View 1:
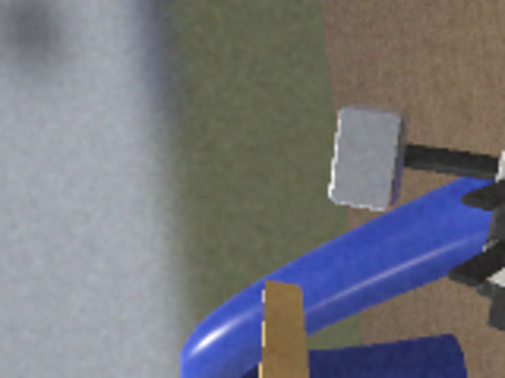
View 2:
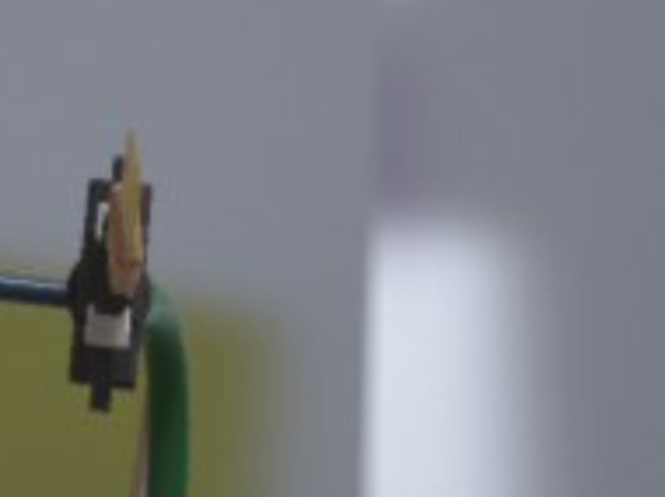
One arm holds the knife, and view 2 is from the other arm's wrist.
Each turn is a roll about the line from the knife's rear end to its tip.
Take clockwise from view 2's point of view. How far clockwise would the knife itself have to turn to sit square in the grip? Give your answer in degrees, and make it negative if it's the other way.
11
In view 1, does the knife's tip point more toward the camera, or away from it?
away
